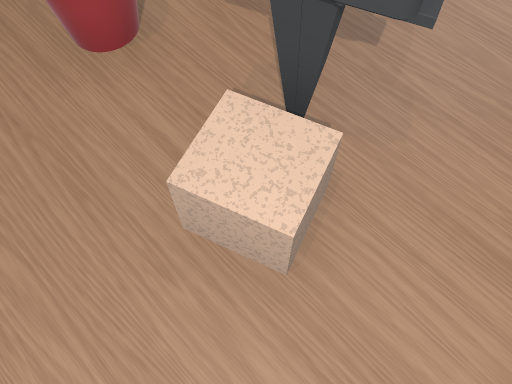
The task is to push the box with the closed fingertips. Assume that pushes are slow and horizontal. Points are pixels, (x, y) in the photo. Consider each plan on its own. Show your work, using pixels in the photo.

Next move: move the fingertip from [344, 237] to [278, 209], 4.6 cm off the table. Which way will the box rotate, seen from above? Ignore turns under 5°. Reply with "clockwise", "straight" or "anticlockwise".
Center of mass: [257, 183]
Looking along the push, its line passes 1.8 cm left of the center of mass.
Pushing on the left turns it clockwise.
Answer: clockwise

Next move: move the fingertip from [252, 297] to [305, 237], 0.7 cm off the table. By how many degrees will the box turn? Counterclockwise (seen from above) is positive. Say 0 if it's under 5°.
Center of mass: [257, 183]
Looking along the push, its line passes 3.6 cm right of the center of mass.
Pushing on the right turns it counterclockwise.
Answer: 31

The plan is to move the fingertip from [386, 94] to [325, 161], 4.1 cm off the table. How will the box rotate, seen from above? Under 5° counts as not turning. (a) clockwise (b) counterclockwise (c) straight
Center of mass: [257, 183]
Looking along the push, its line passes 2.4 cm left of the center of mass.
Pushing on the left turns it clockwise.
Answer: a

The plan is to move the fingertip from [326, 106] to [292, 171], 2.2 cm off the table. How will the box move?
Center of mass: [257, 183]
Looking along the push, its line passes 1.3 cm left of the center of mass.
Pushing on the left turns it clockwise.
Answer: It slides, and turns clockwise by about 5° (seen from above).

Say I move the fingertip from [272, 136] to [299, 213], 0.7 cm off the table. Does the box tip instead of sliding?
Center of mass: [257, 183]
The push is 0.7 cm up, and the edge of the base is 3.3 cm past the center of mass.
Tipping takes table friction over about 4.7, and most tables have less.
Answer: No

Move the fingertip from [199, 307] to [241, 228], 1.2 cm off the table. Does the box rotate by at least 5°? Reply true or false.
Center of mass: [257, 183]
Looking along the push, its line passes 0.1 cm right of the center of mass.
That leaves almost no lever to turn it.
Answer: false

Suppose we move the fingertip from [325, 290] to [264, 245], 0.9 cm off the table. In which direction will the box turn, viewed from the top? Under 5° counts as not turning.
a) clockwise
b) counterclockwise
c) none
Center of mass: [257, 183]
Looking along the push, its line passes 2.0 cm left of the center of mass.
Pushing on the left turns it clockwise.
Answer: a

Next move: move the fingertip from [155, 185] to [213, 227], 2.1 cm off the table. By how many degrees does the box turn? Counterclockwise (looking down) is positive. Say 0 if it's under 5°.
Center of mass: [257, 183]
Looking along the push, its line passes 3.3 cm right of the center of mass.
Pushing on the right turns it counterclockwise.
Answer: 28
